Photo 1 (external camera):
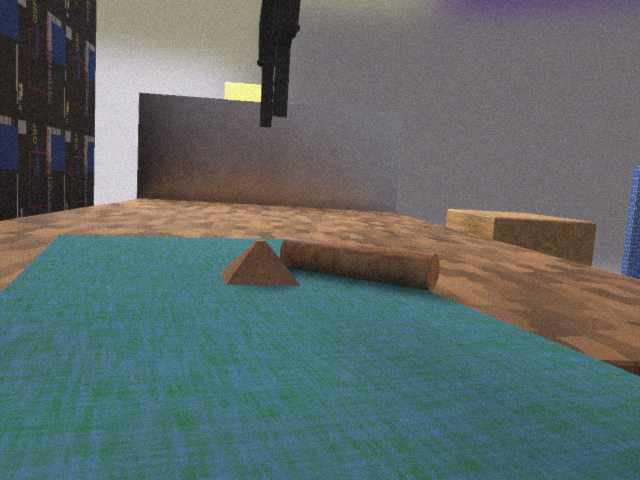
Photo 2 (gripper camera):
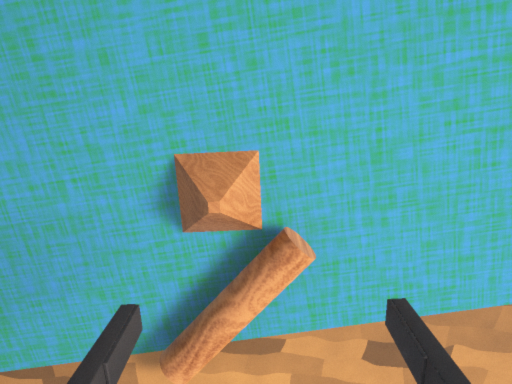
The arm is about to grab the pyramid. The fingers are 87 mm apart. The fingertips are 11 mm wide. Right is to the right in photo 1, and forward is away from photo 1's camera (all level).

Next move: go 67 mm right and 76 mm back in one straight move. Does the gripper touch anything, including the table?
No
